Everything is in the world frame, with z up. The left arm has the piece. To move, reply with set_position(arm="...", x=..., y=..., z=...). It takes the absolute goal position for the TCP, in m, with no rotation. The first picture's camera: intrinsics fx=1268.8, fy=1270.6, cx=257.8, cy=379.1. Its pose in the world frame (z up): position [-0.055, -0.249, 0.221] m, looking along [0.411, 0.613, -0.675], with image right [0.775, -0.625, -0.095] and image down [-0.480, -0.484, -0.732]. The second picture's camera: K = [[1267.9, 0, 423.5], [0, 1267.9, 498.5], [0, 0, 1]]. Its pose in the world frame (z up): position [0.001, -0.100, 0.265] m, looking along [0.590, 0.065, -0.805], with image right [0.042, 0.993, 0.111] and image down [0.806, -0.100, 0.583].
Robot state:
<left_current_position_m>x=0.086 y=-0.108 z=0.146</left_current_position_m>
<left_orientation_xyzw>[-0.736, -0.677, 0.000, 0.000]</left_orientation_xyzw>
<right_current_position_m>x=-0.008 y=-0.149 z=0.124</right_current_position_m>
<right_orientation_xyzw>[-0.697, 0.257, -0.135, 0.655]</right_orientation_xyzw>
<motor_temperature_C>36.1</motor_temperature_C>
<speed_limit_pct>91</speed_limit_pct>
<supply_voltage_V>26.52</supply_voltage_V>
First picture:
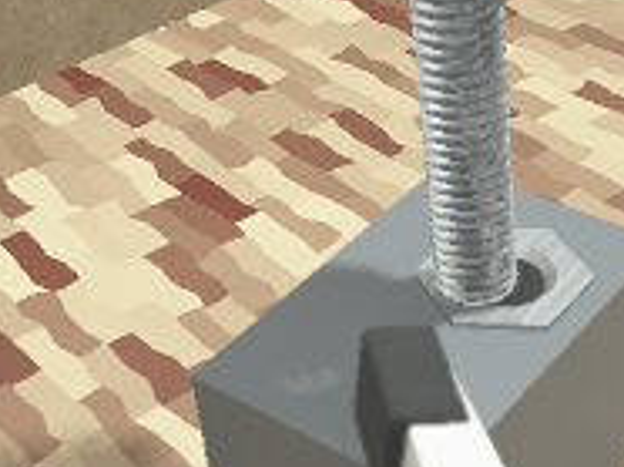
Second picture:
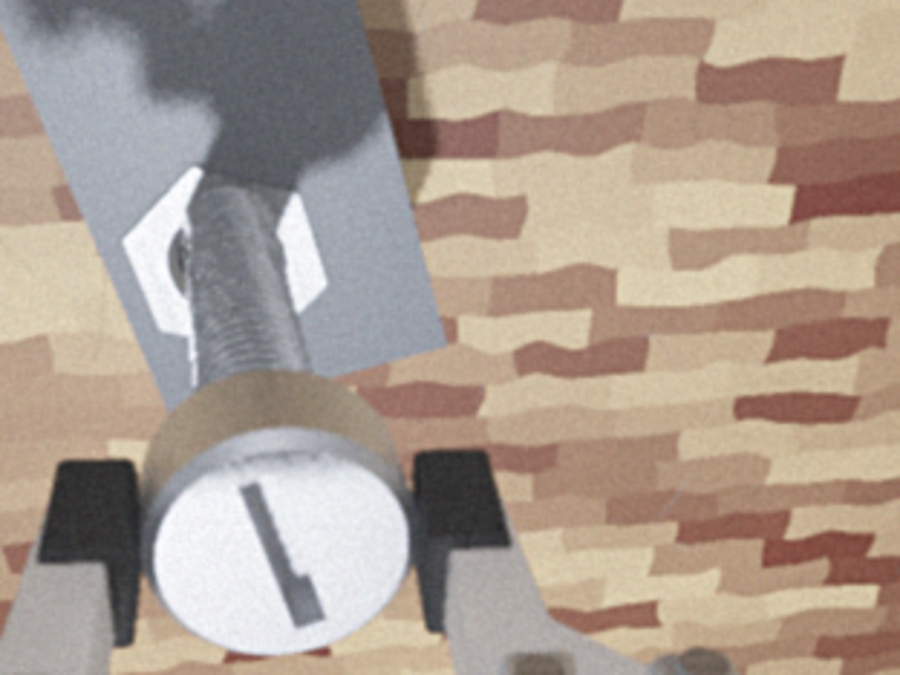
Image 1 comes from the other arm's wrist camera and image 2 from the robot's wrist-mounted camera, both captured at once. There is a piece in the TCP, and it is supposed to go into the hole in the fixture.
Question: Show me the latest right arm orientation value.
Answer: [-0.697, 0.257, -0.135, 0.655]
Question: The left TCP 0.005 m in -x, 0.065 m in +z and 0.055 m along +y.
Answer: set_position(arm="left", x=0.081, y=-0.053, z=0.211)
